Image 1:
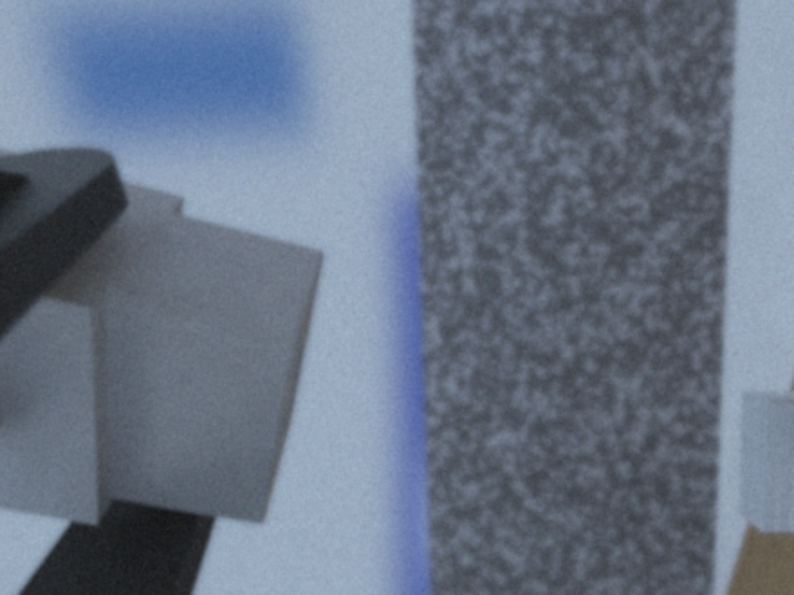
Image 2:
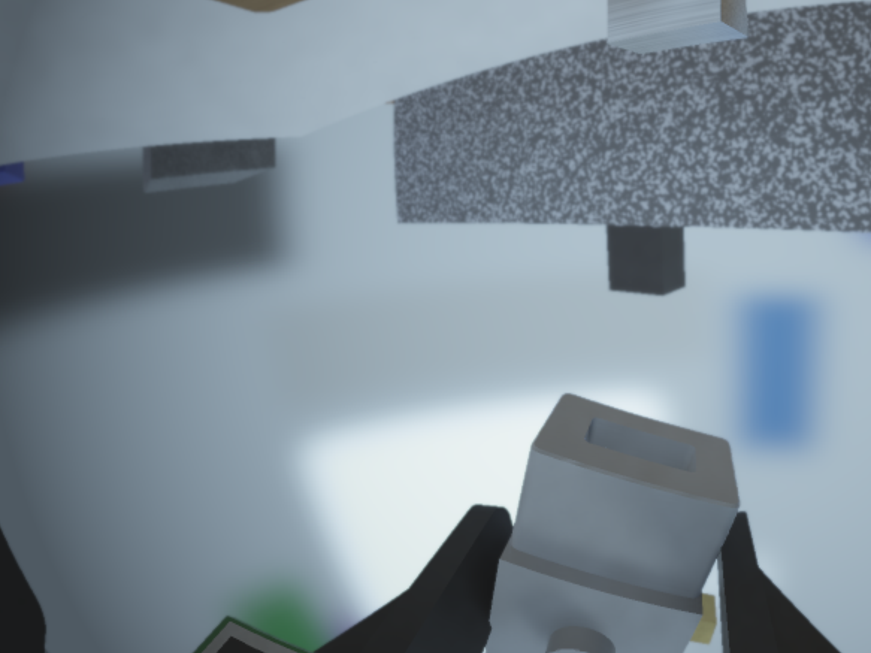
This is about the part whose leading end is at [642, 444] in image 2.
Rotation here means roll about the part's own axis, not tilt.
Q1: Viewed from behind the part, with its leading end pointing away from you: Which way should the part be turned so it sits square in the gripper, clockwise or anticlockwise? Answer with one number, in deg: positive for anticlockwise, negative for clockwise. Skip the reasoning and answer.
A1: 0
